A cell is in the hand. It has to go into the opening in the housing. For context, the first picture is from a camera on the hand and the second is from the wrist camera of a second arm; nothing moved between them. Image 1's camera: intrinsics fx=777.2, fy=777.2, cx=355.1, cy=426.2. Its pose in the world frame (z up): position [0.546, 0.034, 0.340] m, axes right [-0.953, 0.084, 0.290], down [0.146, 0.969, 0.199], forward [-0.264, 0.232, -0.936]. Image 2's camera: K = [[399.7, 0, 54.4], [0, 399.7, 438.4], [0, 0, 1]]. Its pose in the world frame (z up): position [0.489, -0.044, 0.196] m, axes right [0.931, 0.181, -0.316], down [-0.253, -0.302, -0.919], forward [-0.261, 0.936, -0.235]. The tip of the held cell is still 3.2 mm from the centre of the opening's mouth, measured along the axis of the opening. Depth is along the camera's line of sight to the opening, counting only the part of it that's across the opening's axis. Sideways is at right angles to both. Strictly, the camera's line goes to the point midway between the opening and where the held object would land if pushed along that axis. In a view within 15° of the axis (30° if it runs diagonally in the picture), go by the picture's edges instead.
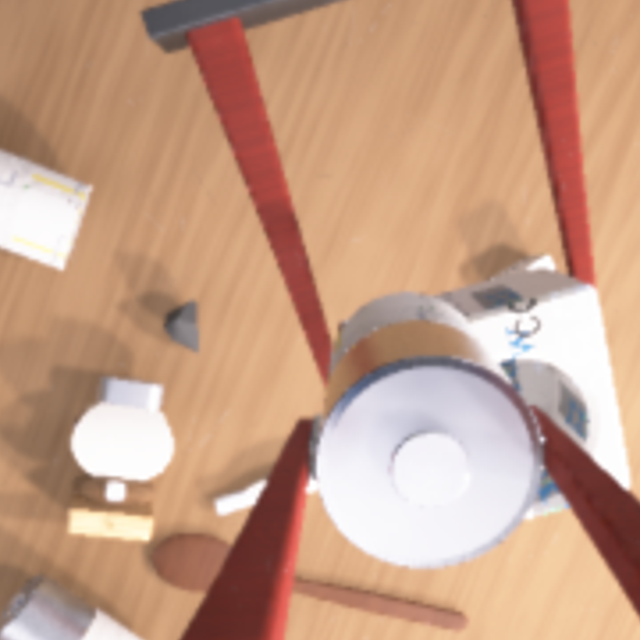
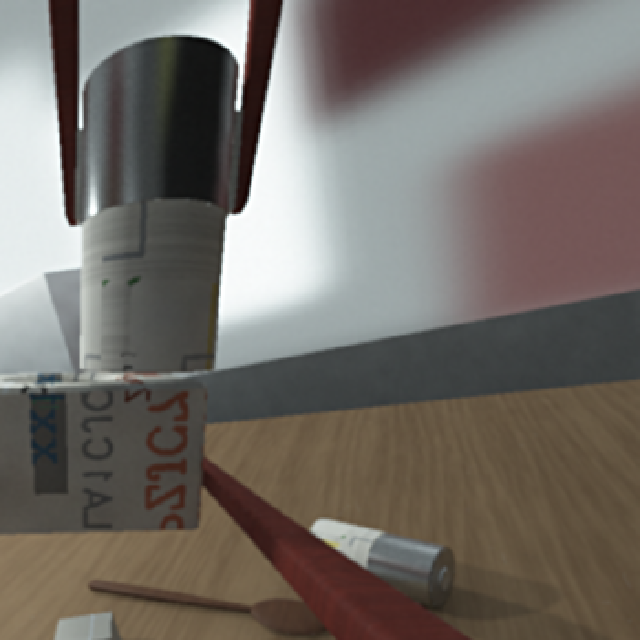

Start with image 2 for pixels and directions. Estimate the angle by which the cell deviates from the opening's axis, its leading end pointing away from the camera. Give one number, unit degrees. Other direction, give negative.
0

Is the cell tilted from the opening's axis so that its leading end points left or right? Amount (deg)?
Left, 1°

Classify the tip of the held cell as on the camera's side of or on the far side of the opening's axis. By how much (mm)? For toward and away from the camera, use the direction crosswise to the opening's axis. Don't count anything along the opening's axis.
Camera's side, 19.9 mm

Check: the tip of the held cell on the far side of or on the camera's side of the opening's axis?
Camera's side
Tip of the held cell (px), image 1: (405, 367)
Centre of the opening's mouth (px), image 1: (518, 430)
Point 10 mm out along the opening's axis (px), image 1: (528, 445)
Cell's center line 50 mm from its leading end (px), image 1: (423, 442)
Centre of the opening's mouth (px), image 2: (60, 377)
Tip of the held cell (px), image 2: (145, 369)
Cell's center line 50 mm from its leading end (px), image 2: (155, 145)
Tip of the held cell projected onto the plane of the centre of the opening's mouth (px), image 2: (144, 381)
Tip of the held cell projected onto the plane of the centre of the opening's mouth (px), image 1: (404, 364)

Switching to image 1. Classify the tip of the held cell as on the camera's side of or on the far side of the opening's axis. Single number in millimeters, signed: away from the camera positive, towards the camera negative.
-26.8

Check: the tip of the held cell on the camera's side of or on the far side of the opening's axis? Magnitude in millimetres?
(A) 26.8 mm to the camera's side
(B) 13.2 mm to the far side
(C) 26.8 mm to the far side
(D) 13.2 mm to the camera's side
A

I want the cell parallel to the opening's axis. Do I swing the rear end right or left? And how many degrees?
Right, 1°
